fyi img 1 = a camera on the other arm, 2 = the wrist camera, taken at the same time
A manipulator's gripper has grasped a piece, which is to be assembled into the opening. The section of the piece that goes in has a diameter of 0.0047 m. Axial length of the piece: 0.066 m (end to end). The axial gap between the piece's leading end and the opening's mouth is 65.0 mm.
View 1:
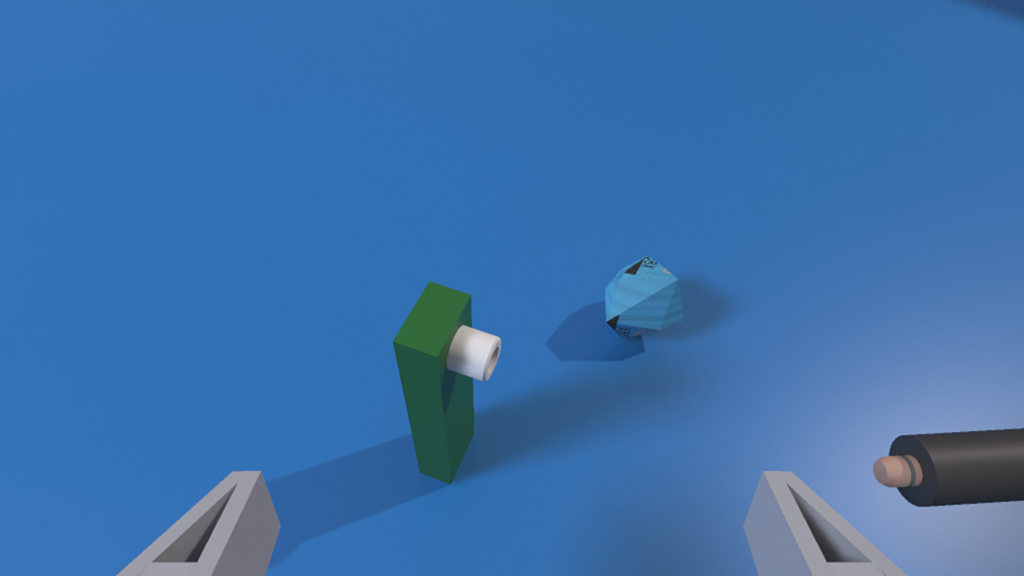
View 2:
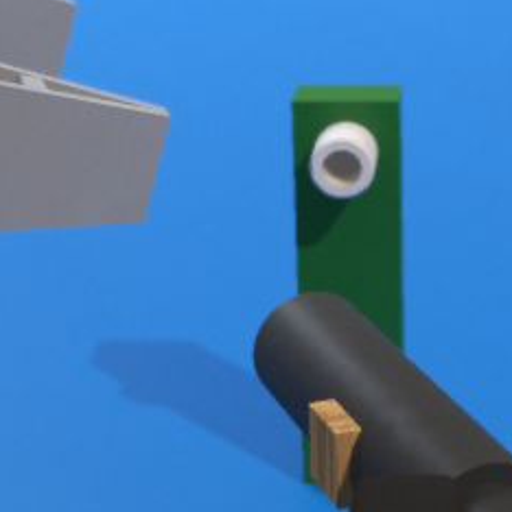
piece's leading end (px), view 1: [880, 472]
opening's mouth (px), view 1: [493, 360]
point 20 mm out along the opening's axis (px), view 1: [598, 396]
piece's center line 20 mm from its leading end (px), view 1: [1003, 464]
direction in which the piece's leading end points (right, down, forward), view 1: [-1.00, 0.05, -0.04]
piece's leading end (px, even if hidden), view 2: [292, 329]
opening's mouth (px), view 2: [341, 168]
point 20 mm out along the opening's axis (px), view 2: [328, 220]
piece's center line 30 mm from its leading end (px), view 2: [410, 452]
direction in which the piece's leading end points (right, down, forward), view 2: [-0.47, -0.21, 0.86]
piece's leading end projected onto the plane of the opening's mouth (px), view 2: [345, 131]
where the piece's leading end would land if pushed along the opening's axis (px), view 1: [495, 341]
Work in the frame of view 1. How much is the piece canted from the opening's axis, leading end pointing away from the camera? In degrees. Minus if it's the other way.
-11
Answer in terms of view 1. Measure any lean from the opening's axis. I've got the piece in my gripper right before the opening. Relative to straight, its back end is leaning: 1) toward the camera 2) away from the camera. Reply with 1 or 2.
2
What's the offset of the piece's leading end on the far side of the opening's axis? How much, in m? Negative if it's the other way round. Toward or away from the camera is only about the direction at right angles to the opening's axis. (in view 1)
-0.004
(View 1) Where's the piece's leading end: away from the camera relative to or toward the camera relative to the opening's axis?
toward
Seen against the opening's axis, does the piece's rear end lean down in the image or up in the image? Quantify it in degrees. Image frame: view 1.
up, 22 deg
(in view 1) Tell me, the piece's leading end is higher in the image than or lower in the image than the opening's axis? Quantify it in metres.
higher, 0.003 m
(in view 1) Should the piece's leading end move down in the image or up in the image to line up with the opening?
down
